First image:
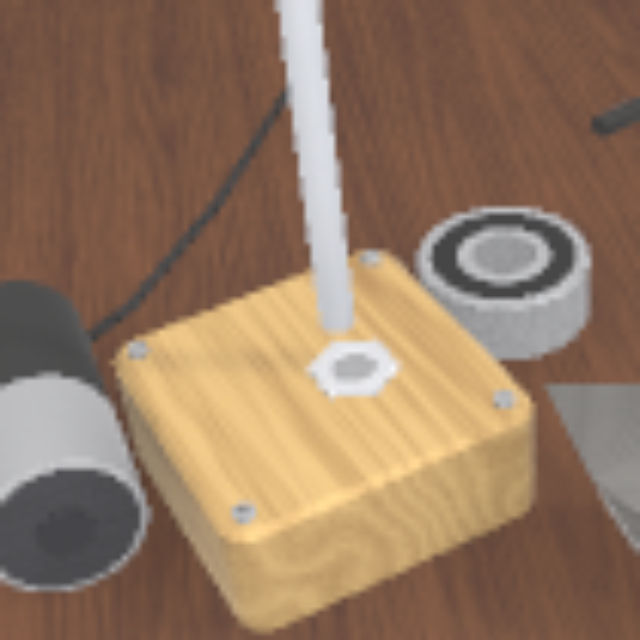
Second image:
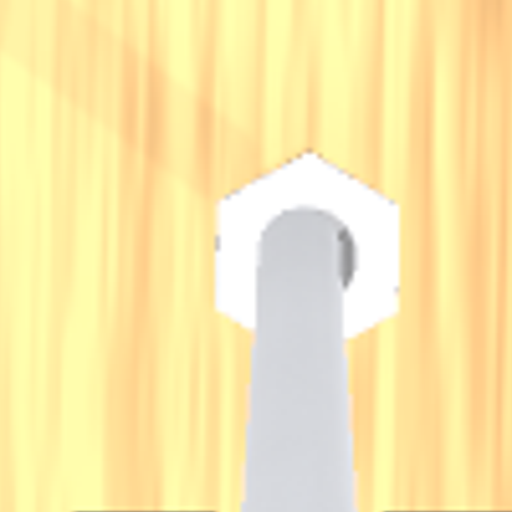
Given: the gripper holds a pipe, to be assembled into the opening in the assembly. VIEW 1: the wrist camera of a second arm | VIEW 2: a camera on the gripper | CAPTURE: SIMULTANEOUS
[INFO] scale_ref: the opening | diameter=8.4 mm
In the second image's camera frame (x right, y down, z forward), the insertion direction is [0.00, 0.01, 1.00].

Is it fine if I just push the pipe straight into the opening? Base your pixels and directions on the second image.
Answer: Not yet. Move the pipe 0.7 mm right and 3.1 mm down in the image. Then slide it straight in.
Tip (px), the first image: [337, 322]
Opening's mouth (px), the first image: [353, 365]
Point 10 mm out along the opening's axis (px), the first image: [348, 324]
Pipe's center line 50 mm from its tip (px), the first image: [308, 91]
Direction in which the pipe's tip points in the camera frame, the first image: [0.06, 0.71, 0.70]
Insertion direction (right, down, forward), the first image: [0.06, 0.71, 0.70]
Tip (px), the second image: [299, 247]
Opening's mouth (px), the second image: [307, 259]
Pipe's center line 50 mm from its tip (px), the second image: [299, 440]
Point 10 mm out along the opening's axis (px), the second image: [307, 289]
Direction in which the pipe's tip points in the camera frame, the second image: [0.00, 0.01, 1.00]
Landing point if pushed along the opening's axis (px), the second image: [299, 222]
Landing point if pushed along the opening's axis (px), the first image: [342, 358]
